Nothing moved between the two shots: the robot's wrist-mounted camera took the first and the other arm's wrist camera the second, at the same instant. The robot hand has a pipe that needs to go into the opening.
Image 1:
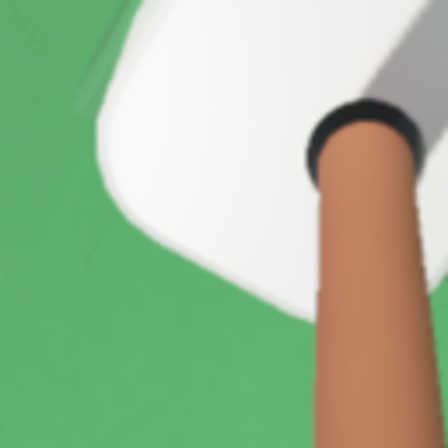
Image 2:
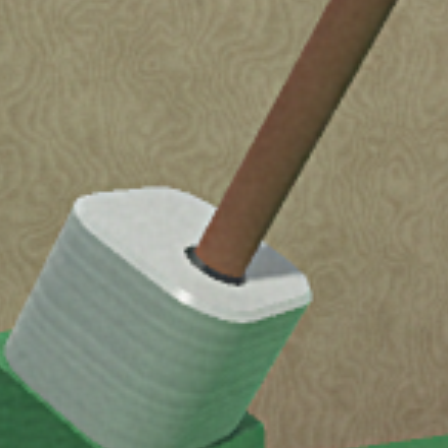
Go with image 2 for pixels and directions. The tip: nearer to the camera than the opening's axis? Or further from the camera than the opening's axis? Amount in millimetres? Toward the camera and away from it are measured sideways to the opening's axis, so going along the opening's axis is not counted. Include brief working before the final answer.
Image 2: tip at [219, 261], opening at [216, 265]
Image 1: tip at [366, 169], opening at [365, 157]
Let g be the gap along the axis, d the offset away from image 2's camera, and s the offset to the right in image 2
s ≈ 0.1 mm
In image 2 it looks 0.9 mm out along the axis: 0.93 g + 0.36 d = 0.9
In image 1 it looks 1.0 mm out along the axis: 0.28 g - 0.94 d + 0.18 s = 1.0
Solving: g = 1.2 mm, d = -0.7 mm
=> 0.7 mm nearer

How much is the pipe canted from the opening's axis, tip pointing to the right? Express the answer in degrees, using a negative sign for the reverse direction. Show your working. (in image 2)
Tip at [219, 261]
30 mm back along its center line: [311, 94]
If it were straight, that would be at [311, 94]
The difference has a component of 0.0 px to the right
At about 6.83 px/mm, that's 0.0 / 6.83 = 0.0 mm
Its back end leans asin(0.0 / 30) = 0° that way
=> 0
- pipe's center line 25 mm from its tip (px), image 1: [370, 261]
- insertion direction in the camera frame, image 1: [-0.04, -0.16, 0.99]
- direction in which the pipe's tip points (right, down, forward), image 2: [-0.45, 0.82, 0.36]
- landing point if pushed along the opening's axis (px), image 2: [216, 267]
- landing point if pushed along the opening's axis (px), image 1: [366, 165]

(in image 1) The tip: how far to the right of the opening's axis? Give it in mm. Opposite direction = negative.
0.0
